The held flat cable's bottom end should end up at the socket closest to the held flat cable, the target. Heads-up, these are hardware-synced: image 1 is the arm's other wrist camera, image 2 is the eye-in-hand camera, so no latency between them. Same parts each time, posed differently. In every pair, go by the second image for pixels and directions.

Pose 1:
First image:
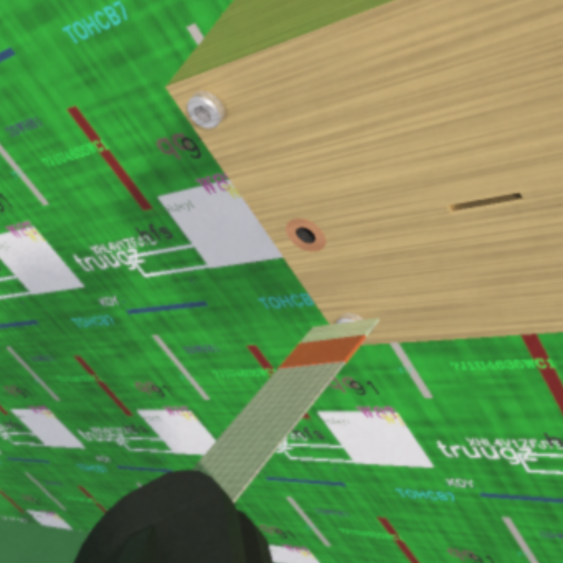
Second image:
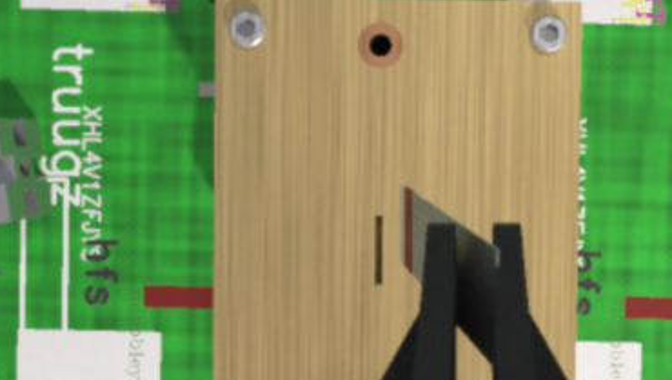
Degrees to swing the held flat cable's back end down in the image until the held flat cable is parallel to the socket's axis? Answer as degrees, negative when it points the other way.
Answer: -4
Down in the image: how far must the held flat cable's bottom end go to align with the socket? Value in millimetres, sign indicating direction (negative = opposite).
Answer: 6.9
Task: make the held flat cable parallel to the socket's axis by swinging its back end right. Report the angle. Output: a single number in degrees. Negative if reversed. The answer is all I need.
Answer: -13
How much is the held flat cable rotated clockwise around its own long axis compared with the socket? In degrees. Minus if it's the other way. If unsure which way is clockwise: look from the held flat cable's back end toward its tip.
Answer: -1
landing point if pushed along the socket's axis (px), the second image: [413, 208]
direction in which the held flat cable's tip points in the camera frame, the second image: [-0.23, -0.10, 0.97]

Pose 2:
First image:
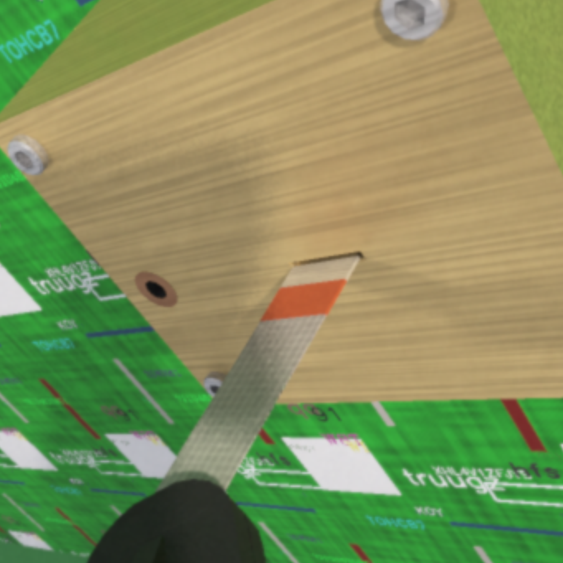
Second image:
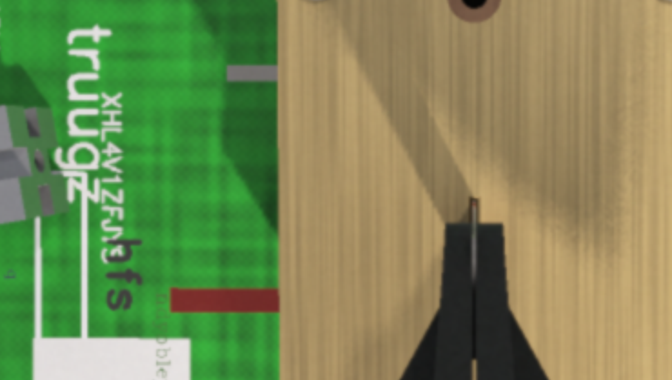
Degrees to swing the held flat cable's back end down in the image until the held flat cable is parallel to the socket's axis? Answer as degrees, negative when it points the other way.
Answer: 0
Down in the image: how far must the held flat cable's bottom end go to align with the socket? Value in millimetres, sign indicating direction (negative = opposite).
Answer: 0.0
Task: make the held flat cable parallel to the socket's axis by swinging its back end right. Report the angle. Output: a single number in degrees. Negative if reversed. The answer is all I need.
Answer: 0
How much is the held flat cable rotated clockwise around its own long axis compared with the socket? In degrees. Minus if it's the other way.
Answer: 0
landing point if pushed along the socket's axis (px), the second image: [474, 239]
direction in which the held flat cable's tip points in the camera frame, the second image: [-0.01, -0.03, 1.00]
